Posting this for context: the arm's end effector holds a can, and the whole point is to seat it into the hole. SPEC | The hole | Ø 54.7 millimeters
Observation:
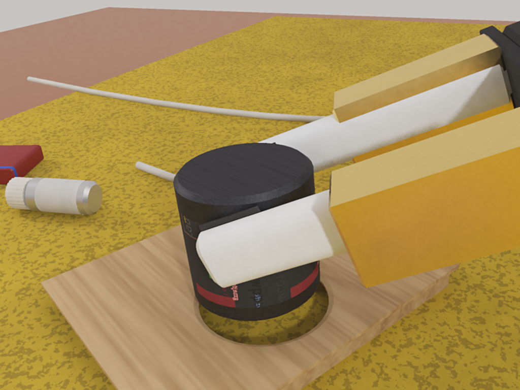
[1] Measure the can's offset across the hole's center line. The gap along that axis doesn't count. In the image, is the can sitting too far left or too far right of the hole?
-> Left
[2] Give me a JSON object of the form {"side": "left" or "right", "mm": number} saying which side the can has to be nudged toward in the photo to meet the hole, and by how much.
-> {"side": "right", "mm": 2.1}
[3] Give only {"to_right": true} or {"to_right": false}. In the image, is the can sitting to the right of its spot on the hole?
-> {"to_right": false}
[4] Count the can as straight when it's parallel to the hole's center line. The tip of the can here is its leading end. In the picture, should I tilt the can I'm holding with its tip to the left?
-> Yes
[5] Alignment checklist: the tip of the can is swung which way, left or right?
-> right
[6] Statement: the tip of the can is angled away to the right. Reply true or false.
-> true
